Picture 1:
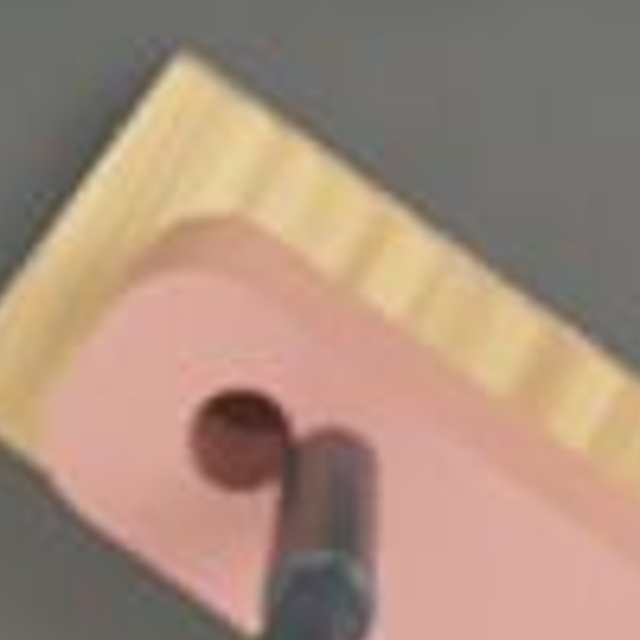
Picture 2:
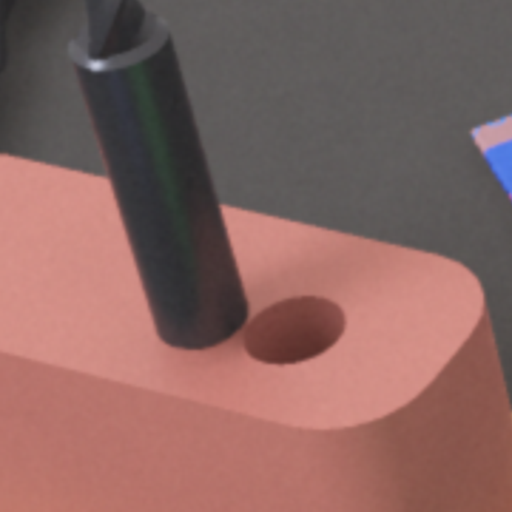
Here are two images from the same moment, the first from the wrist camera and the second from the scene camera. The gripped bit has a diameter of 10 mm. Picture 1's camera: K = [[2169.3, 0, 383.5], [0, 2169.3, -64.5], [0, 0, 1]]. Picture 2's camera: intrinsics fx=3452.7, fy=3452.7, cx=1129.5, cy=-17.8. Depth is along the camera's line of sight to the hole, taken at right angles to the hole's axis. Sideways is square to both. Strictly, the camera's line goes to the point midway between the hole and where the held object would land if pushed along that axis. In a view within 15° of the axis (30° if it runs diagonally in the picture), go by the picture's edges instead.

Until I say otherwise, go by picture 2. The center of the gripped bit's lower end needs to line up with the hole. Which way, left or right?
Right
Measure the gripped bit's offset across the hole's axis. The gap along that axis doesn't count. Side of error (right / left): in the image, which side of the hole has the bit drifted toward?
Left
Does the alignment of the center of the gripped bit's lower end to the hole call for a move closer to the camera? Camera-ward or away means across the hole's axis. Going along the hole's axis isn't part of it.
Yes
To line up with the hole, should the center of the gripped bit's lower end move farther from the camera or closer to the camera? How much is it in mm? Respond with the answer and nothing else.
Closer, 4 mm
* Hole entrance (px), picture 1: (240, 440)
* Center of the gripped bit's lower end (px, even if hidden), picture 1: (332, 471)
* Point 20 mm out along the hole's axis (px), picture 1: (224, 502)
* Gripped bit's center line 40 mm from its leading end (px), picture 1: (317, 616)
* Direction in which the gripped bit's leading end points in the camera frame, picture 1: [0.01, -0.05, 1.00]
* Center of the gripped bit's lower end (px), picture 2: (204, 324)
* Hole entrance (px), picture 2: (294, 330)
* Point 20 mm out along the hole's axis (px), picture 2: (253, 185)
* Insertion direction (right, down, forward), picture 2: [0.07, 0.81, 0.58]
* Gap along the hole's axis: 1 mm
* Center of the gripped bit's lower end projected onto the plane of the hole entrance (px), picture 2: (206, 330)
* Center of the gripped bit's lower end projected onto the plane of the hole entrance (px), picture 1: (332, 469)
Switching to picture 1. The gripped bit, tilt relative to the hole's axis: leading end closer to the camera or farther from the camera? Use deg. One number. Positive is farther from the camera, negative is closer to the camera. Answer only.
0
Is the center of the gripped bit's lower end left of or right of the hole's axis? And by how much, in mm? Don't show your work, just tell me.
Right, 10 mm
